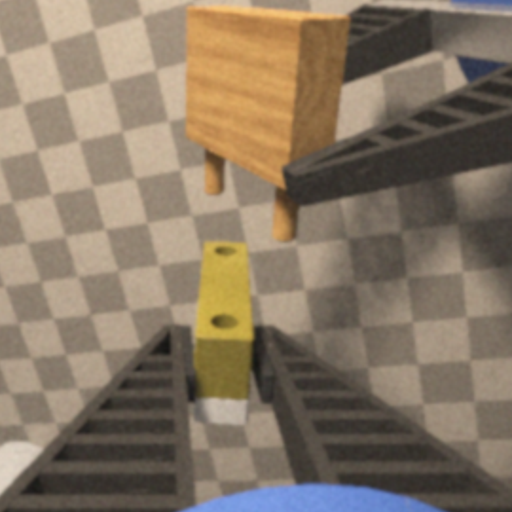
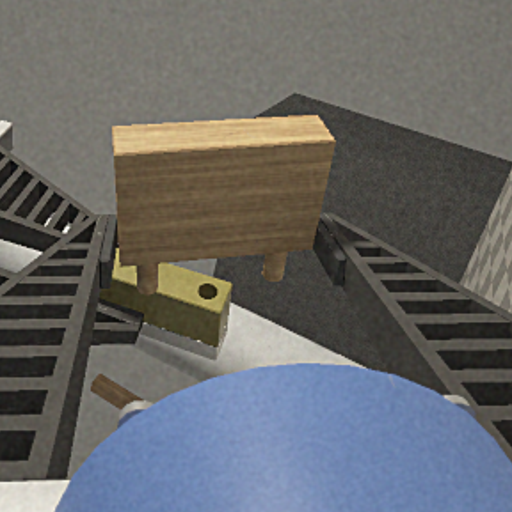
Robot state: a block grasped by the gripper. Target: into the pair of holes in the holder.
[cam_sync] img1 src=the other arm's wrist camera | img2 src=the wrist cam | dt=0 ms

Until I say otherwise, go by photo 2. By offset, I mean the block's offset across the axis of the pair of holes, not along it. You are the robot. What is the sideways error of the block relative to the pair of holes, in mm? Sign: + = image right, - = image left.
+17.6 mm

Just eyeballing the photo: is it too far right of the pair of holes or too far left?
It's too far right.

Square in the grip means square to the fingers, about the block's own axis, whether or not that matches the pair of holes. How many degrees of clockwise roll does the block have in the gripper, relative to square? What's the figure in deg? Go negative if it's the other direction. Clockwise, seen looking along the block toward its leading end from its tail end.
-6

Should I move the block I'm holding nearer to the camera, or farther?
I should move it farther.

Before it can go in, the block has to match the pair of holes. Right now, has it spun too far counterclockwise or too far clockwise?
counterclockwise

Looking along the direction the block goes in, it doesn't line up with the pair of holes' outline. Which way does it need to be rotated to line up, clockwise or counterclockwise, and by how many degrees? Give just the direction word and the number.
clockwise 30
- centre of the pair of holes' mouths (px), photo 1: (225, 282)
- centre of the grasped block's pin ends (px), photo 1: (245, 213)
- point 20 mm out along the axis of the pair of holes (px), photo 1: (228, 207)
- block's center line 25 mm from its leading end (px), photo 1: (250, 122)
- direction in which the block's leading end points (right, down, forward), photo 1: [0.00, 0.91, 0.42]
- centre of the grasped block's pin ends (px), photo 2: (211, 281)
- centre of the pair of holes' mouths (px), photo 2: (153, 273)
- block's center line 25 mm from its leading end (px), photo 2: (216, 217)
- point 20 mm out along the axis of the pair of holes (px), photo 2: (152, 227)
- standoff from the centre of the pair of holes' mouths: 1.06 cm
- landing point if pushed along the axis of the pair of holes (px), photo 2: (209, 305)
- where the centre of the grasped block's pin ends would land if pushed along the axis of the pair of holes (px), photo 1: (243, 248)
